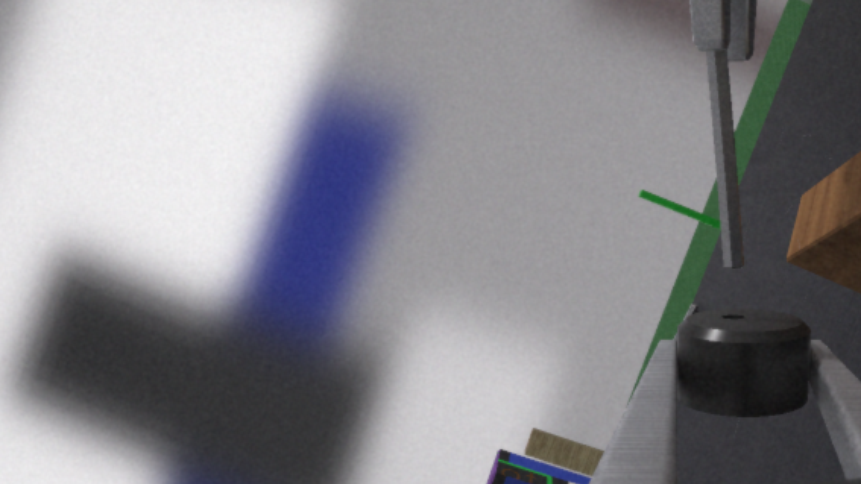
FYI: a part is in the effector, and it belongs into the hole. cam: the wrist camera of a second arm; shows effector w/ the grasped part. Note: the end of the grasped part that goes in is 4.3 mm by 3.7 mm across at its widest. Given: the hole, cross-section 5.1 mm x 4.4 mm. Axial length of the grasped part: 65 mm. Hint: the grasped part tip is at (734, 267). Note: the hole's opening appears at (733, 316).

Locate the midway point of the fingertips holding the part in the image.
(724, 55)
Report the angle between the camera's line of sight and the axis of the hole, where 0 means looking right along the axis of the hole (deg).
79°
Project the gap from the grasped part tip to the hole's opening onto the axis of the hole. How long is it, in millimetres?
10.3 mm
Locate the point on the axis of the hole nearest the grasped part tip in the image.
(734, 266)
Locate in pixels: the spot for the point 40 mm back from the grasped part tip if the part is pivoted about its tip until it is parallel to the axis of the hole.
(735, 65)
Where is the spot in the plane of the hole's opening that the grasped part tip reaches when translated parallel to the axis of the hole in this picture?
(733, 318)
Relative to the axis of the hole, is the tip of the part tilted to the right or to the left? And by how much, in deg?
Right, 5°
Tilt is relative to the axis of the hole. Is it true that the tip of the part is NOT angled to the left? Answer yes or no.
yes
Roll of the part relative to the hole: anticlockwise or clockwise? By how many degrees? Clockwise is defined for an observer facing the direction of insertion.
Hard to tell from this view: probably between 24° clockwise and 9° anticlockwise. I'd look again from closer, or from another side.
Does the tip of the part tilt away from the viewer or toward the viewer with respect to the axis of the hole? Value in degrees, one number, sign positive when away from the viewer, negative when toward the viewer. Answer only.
0
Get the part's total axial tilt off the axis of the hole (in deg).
5°
